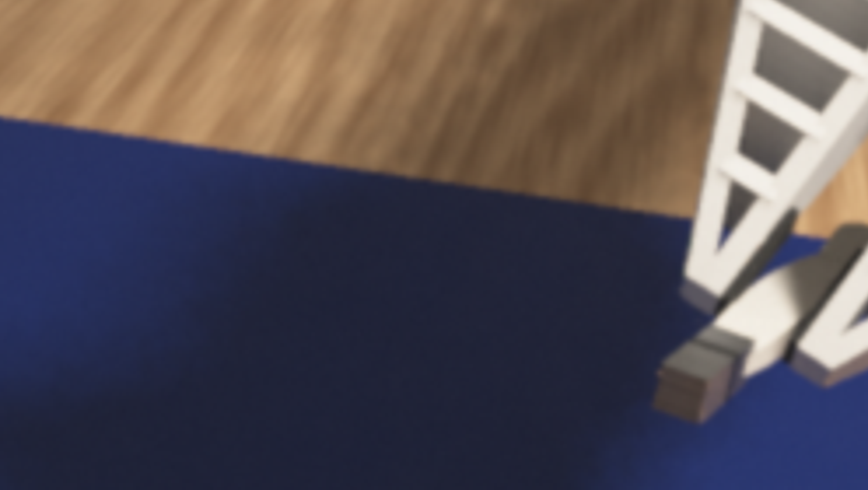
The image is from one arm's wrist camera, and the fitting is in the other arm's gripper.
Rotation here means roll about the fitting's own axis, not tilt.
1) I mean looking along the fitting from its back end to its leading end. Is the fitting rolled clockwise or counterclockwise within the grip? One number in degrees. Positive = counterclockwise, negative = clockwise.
-15

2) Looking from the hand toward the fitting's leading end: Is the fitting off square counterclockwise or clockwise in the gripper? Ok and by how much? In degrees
Clockwise, 15 deg

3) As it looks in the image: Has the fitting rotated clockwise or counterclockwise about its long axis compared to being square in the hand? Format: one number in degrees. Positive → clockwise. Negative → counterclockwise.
-15
